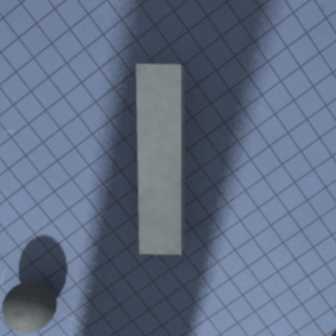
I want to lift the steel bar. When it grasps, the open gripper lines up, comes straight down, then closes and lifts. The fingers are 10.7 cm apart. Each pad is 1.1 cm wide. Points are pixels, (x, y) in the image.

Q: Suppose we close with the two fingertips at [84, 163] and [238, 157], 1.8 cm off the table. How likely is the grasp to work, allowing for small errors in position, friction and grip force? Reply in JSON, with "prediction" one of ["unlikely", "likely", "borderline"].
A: {"prediction": "likely"}
